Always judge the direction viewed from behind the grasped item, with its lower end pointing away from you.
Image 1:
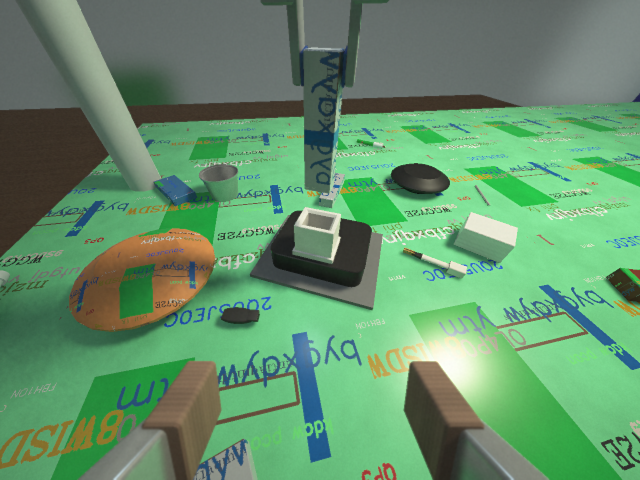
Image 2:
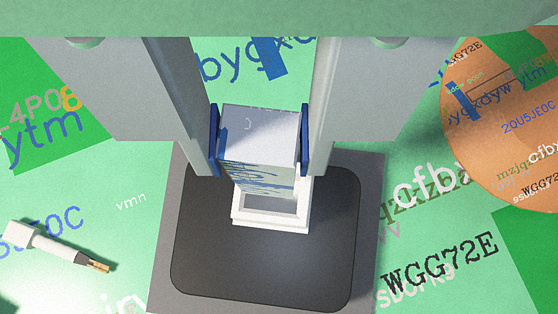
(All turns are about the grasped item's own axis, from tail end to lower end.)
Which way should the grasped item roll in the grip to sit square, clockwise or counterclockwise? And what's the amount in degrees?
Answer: 7° counterclockwise
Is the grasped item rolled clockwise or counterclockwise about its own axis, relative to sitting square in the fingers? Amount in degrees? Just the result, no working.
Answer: 7° clockwise
